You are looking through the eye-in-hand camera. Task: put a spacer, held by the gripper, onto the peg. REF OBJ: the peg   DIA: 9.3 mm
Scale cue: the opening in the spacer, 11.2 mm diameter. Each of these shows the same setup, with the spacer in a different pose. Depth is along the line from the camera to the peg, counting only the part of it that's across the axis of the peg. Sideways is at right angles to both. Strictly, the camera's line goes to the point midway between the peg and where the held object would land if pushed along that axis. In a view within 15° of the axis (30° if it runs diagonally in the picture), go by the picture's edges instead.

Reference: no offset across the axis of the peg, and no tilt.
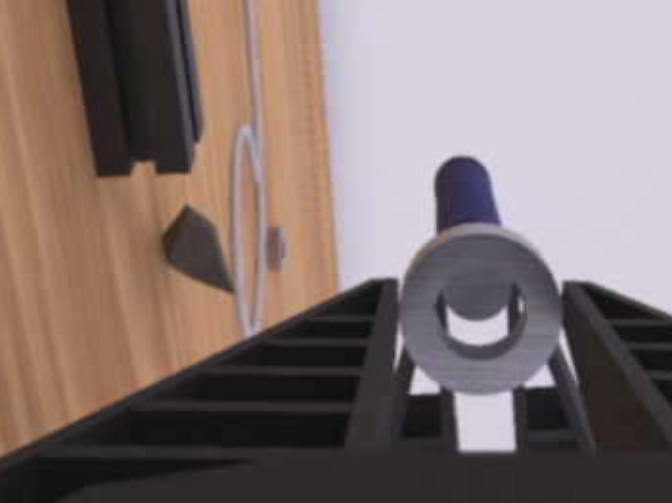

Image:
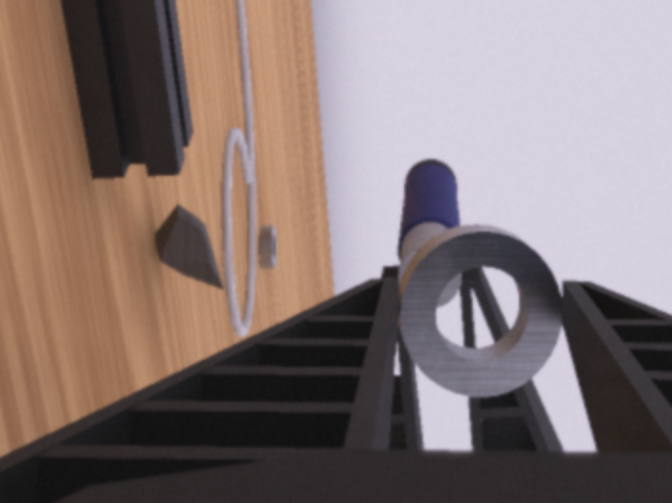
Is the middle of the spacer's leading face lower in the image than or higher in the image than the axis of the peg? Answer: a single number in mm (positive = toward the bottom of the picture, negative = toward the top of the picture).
-3.3

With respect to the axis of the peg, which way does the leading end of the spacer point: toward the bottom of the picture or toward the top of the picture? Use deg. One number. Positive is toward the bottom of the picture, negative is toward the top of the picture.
+4

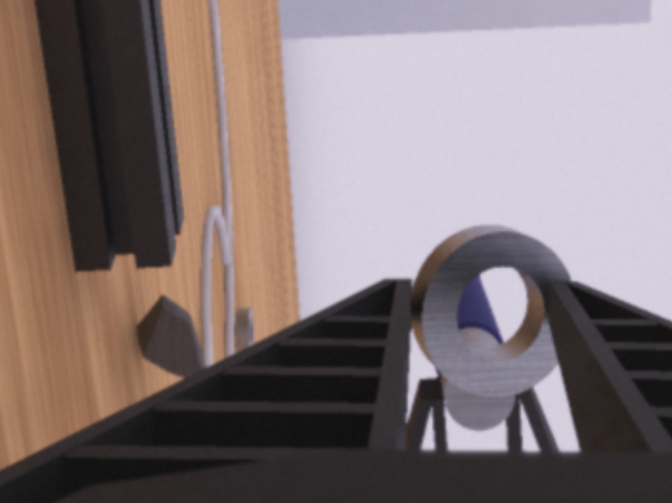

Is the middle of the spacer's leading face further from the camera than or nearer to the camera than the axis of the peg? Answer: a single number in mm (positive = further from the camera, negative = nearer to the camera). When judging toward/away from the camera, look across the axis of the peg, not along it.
-12.4

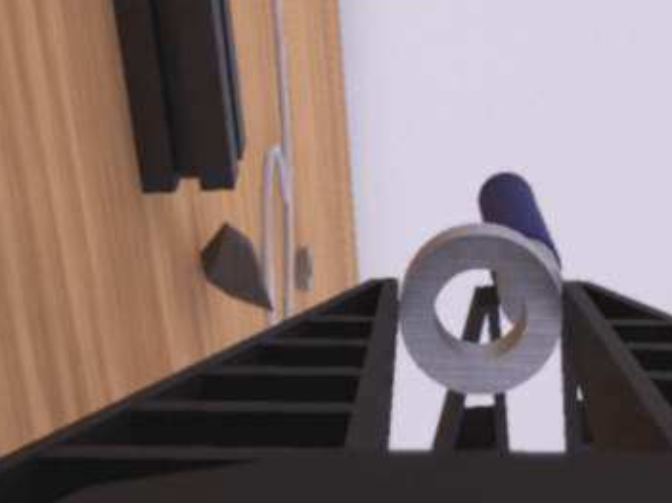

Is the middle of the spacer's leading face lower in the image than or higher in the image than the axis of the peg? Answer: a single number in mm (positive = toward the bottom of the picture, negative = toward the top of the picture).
-2.1

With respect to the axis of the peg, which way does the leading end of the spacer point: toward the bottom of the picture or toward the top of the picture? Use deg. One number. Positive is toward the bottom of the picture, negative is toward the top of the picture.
-3

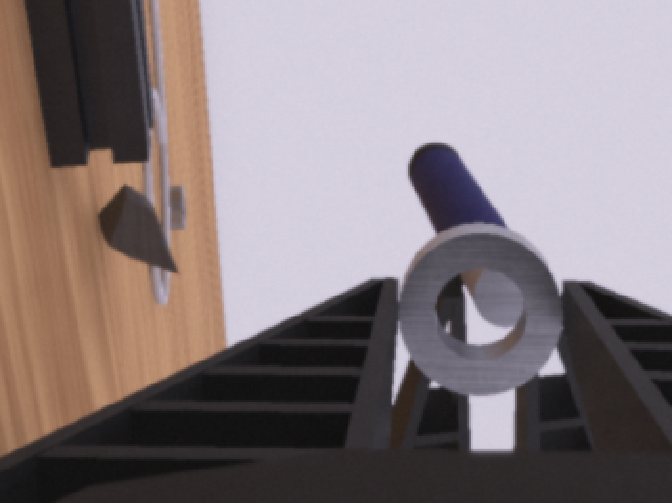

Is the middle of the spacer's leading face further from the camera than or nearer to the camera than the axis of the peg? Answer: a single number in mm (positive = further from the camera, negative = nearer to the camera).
-5.2

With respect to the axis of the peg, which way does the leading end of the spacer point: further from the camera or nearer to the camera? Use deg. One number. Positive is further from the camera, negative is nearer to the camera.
+7

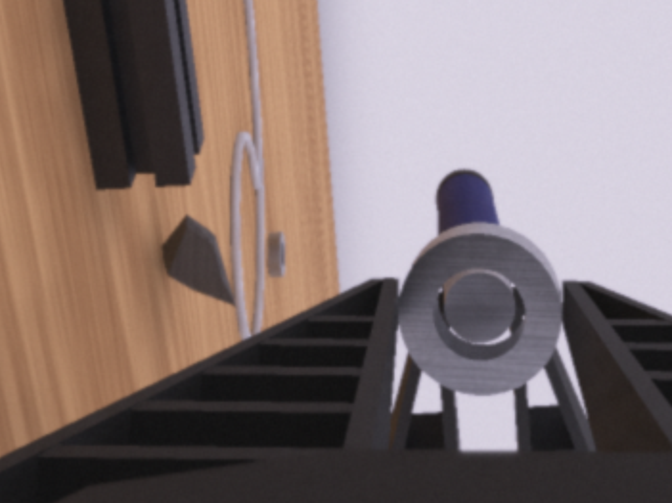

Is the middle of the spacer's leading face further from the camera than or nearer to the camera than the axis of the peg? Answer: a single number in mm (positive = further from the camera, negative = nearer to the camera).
-2.3

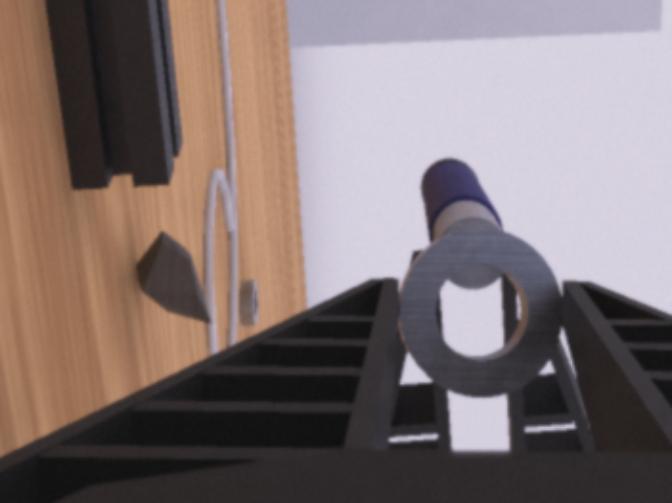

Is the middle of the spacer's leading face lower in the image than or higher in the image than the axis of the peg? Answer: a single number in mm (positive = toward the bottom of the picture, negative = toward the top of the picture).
+6.6

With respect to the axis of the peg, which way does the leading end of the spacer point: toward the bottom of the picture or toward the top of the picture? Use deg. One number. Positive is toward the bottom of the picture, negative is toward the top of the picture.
+10

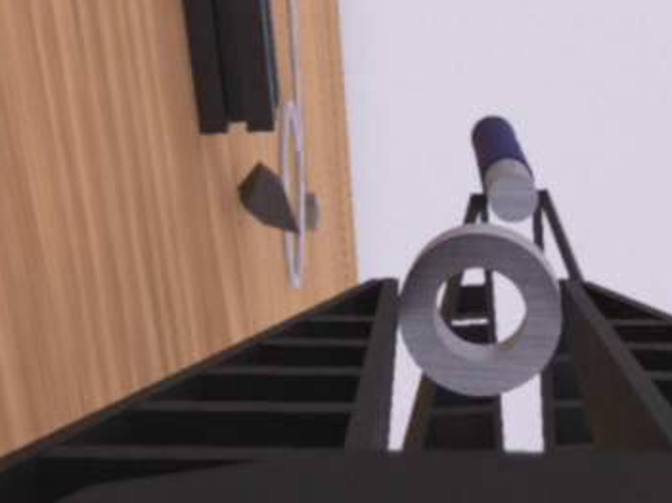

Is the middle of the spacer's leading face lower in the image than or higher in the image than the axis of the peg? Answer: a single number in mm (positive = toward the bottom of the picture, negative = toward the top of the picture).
-1.8

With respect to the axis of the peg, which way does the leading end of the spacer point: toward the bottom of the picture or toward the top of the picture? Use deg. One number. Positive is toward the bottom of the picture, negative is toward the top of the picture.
+1
